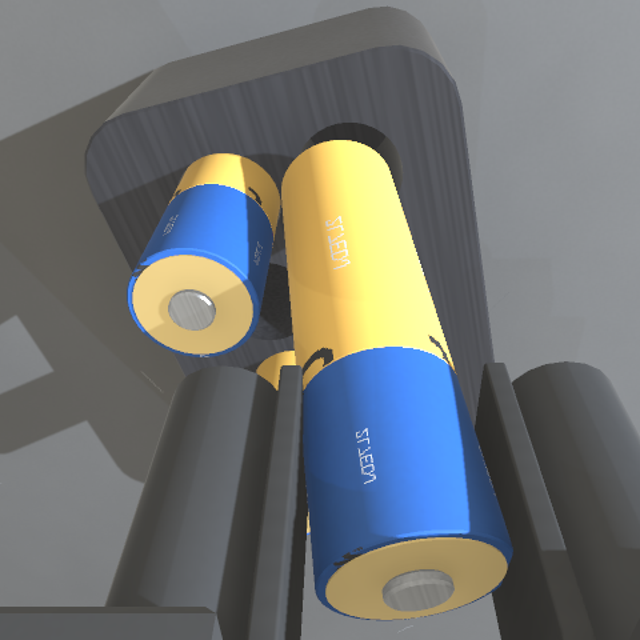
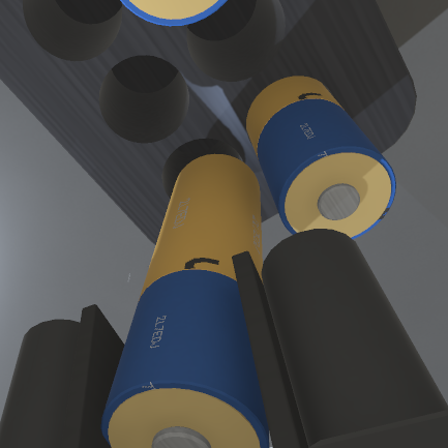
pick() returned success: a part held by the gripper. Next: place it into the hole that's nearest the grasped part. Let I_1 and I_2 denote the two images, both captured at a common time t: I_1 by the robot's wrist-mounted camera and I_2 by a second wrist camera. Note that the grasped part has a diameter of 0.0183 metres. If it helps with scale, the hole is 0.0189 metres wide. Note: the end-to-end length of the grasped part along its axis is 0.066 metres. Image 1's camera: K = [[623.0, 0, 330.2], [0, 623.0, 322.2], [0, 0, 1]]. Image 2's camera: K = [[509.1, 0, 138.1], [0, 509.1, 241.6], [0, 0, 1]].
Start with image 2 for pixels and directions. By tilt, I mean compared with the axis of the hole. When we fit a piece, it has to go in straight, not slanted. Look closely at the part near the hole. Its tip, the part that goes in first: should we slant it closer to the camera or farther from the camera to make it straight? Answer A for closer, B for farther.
A
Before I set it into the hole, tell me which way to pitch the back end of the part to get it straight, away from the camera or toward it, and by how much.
Away from the camera by 7.2°
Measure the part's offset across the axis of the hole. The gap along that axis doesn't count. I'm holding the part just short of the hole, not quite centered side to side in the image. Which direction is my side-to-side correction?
Leftward.
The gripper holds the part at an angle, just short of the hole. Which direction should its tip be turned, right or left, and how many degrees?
Left, 8.2 degrees
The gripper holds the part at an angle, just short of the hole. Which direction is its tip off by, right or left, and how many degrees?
Right, 8.2 degrees
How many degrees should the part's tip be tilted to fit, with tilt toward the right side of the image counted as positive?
-8.2°
